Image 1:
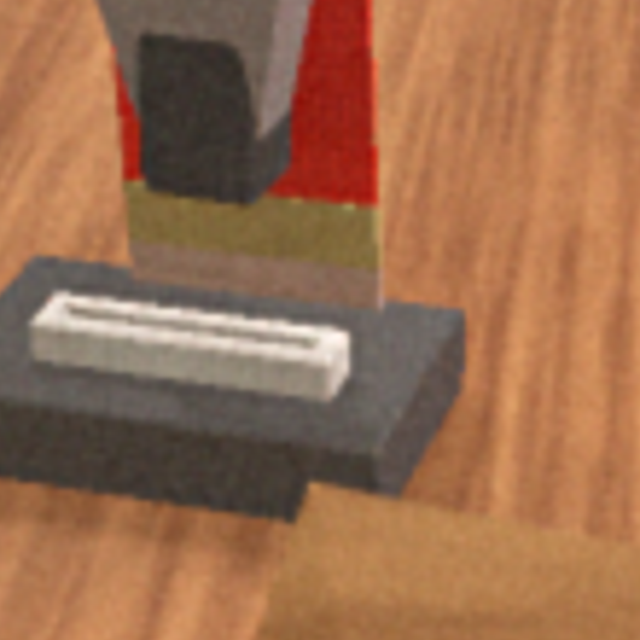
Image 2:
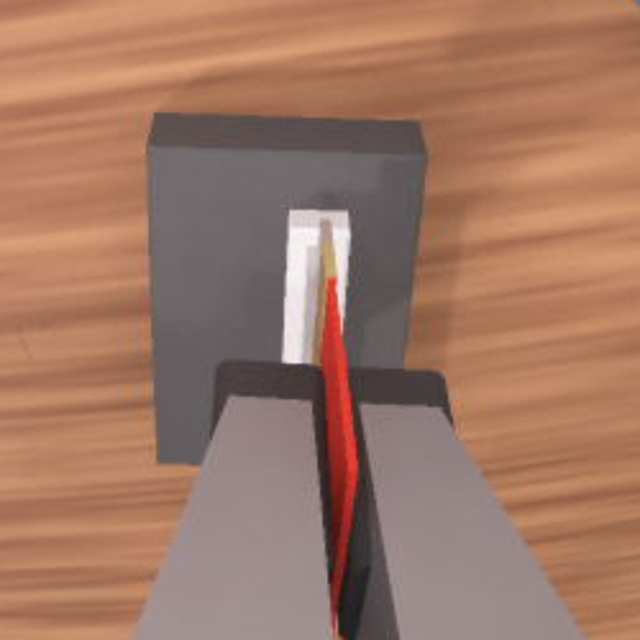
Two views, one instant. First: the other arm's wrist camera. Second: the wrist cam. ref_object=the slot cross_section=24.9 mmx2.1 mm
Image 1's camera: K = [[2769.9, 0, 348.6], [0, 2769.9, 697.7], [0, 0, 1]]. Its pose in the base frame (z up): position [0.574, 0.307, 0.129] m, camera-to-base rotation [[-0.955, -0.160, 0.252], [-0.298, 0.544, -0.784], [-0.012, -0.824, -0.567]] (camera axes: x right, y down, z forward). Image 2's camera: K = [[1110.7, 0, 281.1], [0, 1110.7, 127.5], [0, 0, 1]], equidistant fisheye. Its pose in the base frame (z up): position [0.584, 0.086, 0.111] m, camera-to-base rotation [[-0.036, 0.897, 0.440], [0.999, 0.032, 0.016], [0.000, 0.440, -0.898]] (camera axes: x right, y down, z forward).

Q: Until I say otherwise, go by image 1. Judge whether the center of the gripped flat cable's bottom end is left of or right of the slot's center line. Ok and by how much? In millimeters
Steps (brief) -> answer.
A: Leading end at (255, 292), slot at (188, 325)
Gap along the axis ≈ 4.2 mm
Pushed straight in, it lands at (257, 334)
Its miss has a component of 68.2 px right
Scale that way ≈ 10.86 px/mm
Offset = 68.2 / 10.86 = 6.3 mm
Answer: Right, 6.3 mm
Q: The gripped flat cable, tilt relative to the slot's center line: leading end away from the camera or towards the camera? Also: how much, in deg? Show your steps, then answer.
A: If it were straight, the gripped flat cable would be seen about 64° from end-on
It's seen about 63° from end-on
Its rear end leans 64 - 63 = 1° towards the camera, so its leading end points away from the camera
Answer: Away, 1°
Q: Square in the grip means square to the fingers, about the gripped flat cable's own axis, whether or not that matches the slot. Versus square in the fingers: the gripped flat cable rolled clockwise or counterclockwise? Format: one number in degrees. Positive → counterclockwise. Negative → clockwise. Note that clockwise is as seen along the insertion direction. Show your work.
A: Across its leading end, its midline runs from (133, 277) to (380, 307)
Square in the fingers, that would run from (135, 276) to (379, 309)
So it's rolled about 1° counterclockwise
Answer: 1
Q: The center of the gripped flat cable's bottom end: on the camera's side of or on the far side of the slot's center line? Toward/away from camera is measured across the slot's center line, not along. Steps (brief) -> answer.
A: Image 1: leading end at (255, 292), slot at (188, 325)
Image 2: leading end at (316, 316), slot at (313, 343)
Let g be the gap along the axis, d the offset away from image 1's camera, and s the offset to the right in image 1
s ≈ 6.3 mm
In image 1 it looks 2.7 mm out along the axis: 0.89 g + 0.45 d - 0.01 s = 2.7
In image 2 it looks 0.5 mm across the axis (right is positive): -0.96 d - 0.27 s = 0.5
Solving: g = 4.3 mm, d = -2.3 mm
Answer: Camera's side
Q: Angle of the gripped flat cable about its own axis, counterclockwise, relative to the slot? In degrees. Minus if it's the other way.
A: -1
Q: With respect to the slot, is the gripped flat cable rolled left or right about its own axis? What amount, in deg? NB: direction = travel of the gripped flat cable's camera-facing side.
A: Left, 1°
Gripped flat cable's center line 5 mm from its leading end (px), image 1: (252, 242)
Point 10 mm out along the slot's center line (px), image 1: (183, 225)
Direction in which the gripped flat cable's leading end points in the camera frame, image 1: [0.04, 0.81, 0.58]
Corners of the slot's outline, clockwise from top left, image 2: (309, 247), (329, 248), (316, 427), (298, 427)
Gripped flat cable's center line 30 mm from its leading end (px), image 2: (335, 531)
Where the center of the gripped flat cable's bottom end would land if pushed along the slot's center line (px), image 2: (315, 293)
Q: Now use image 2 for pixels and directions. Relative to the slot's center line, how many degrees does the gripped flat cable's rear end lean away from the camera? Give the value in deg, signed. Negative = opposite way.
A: 1
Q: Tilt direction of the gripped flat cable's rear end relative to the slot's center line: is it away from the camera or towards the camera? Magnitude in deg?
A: Away, 1°
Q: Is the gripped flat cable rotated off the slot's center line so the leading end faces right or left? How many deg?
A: Left, 1°
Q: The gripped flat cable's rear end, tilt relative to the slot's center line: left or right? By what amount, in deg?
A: Right, 1°
